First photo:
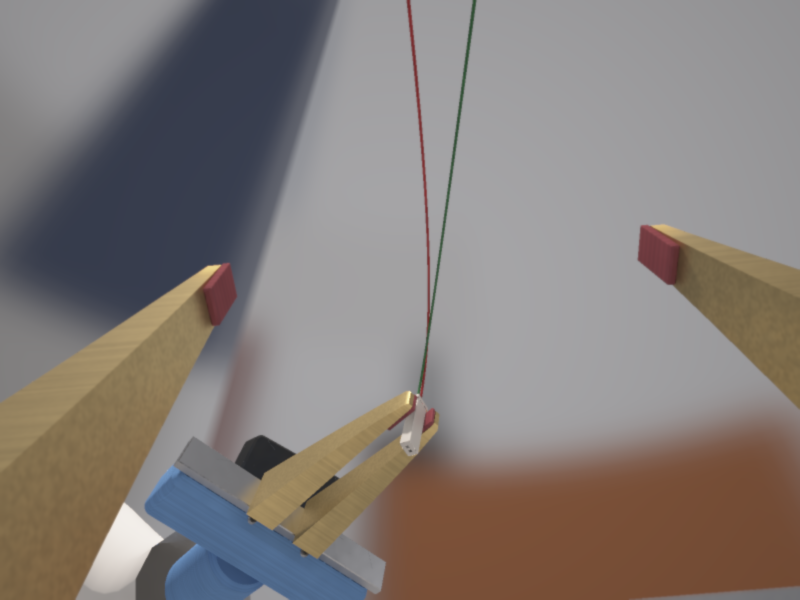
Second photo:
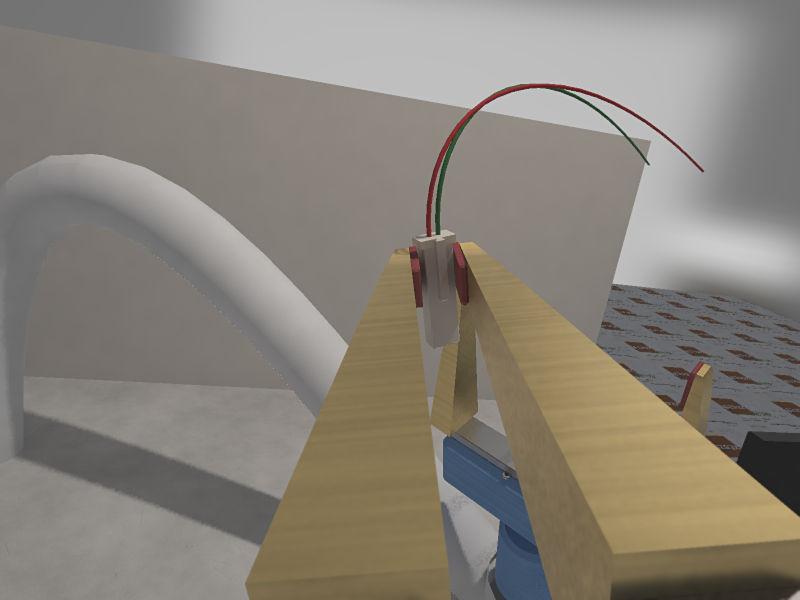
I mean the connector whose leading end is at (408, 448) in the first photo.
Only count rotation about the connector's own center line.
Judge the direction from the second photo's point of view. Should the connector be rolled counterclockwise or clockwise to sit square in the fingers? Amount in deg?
clockwise, 21°

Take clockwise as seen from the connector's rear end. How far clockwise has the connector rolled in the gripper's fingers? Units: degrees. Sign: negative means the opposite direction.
-21

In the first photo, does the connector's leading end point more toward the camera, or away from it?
toward

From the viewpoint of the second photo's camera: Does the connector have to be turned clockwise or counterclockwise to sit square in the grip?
clockwise
